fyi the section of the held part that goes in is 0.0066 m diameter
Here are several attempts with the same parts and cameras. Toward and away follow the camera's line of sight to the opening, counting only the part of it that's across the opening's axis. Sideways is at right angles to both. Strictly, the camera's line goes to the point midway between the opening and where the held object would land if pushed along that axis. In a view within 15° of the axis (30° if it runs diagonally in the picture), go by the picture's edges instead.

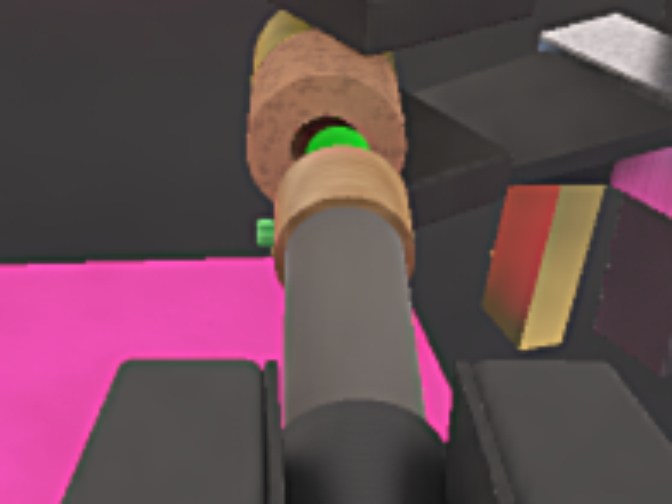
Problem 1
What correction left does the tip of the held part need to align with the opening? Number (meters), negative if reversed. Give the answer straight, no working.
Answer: 0.001

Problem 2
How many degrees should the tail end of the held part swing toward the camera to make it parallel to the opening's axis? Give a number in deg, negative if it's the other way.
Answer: 0

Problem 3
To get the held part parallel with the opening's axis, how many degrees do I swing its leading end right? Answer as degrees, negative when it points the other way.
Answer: 0

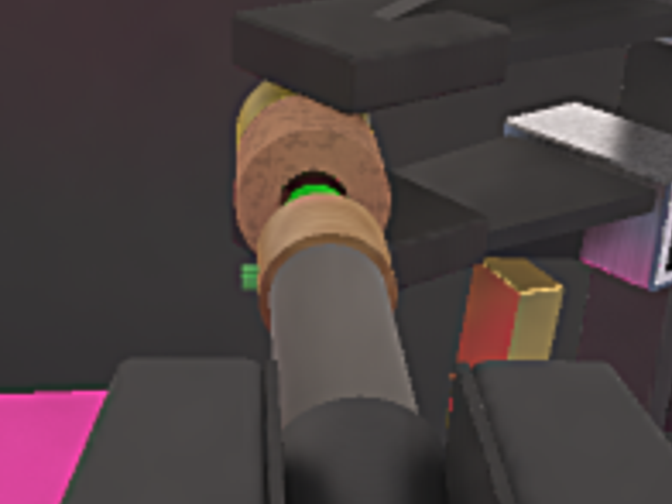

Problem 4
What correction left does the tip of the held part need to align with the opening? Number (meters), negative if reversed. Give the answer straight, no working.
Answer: 0.000

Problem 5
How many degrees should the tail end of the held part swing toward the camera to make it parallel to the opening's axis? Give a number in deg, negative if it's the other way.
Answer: 0

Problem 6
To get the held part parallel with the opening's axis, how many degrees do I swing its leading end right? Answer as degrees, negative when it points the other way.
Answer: 0

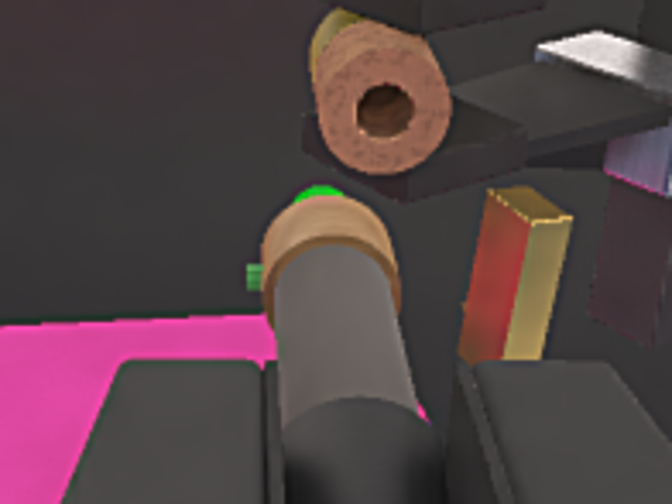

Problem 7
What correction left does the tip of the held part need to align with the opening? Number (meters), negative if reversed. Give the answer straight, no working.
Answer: -0.010

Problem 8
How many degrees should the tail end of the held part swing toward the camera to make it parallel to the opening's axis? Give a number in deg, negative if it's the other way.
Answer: -3

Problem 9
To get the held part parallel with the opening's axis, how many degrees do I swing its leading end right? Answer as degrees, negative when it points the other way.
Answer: 0

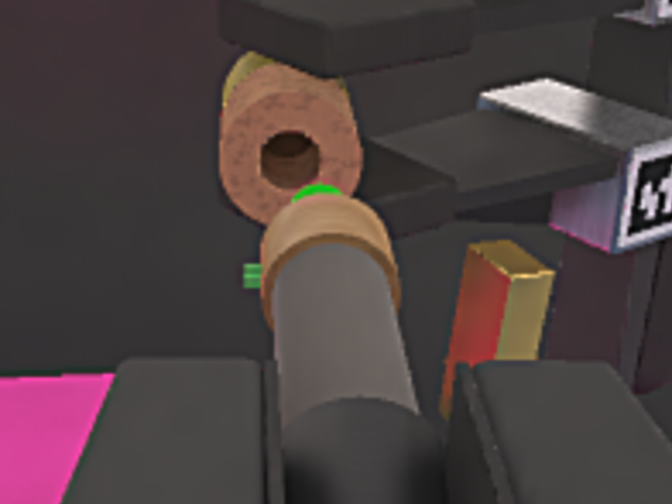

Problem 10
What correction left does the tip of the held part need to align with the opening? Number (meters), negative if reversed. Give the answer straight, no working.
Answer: 0.003

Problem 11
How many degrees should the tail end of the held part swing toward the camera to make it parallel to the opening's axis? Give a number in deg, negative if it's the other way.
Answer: 0

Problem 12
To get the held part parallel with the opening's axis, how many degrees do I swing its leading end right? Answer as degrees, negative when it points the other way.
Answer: 0

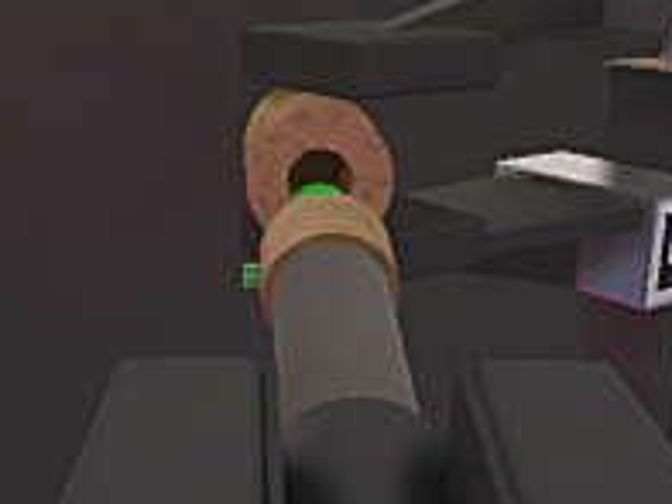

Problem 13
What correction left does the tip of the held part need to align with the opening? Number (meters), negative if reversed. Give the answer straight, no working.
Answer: -0.001

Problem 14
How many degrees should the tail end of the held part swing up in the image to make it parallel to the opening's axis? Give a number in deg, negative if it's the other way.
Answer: 9

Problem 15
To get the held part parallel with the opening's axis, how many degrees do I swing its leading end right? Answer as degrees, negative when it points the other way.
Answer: -1

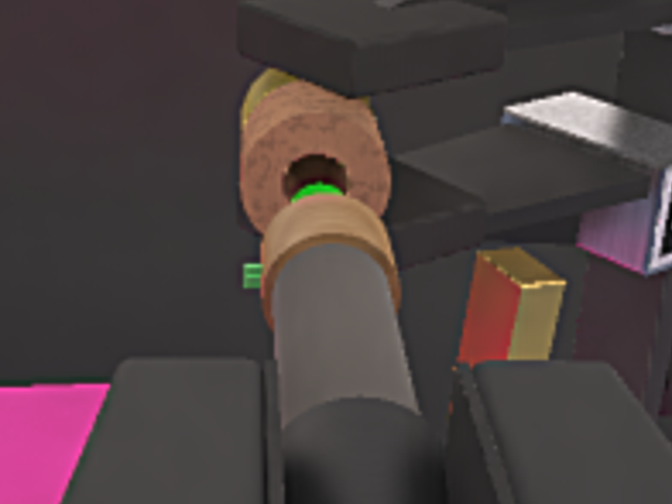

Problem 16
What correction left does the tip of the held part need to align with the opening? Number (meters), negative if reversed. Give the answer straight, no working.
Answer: 0.000

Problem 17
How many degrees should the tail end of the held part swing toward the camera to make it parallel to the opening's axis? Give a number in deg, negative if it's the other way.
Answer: 0

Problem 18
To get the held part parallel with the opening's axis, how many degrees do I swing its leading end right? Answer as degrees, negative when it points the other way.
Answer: 0

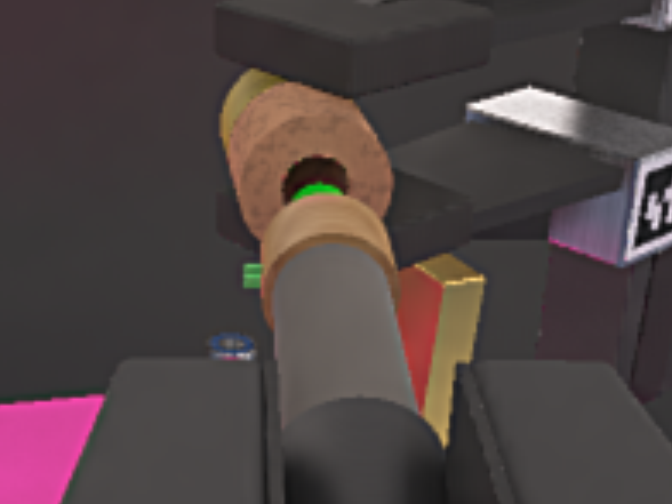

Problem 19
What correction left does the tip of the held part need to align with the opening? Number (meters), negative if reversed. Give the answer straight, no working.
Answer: -0.001

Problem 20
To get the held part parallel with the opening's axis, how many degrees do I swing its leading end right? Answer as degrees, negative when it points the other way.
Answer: -6

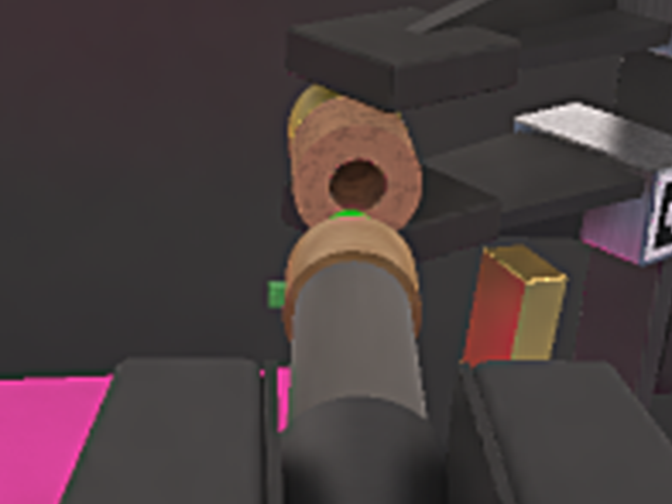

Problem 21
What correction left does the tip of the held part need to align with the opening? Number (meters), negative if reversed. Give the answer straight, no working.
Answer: -0.002

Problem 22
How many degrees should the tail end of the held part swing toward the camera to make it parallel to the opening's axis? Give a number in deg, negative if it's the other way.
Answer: -4

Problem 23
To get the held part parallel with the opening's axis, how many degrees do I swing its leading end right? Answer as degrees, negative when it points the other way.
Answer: -3
